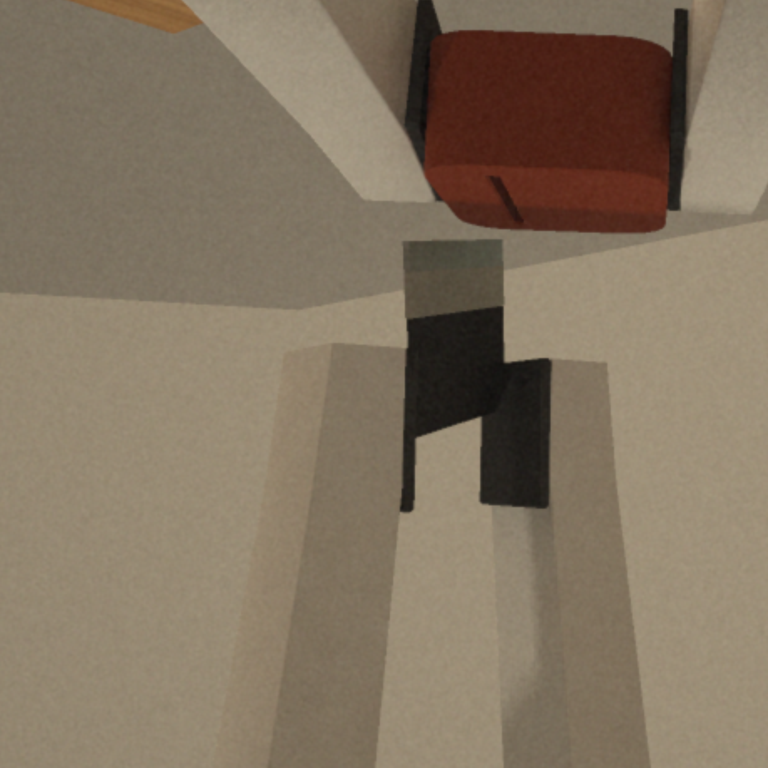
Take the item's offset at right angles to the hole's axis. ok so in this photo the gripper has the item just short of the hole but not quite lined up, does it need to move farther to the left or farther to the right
farther to the right

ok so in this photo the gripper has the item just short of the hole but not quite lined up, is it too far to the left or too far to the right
too far to the left

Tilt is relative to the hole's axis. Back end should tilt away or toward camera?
toward

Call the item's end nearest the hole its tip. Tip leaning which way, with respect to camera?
Toward the camera.

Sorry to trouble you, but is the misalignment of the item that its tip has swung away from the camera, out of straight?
No

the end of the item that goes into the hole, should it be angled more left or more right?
right

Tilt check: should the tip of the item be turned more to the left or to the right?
right

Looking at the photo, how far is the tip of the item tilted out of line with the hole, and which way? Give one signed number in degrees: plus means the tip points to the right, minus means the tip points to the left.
-4°

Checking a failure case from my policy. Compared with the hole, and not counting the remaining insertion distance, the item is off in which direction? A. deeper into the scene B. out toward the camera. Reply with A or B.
A
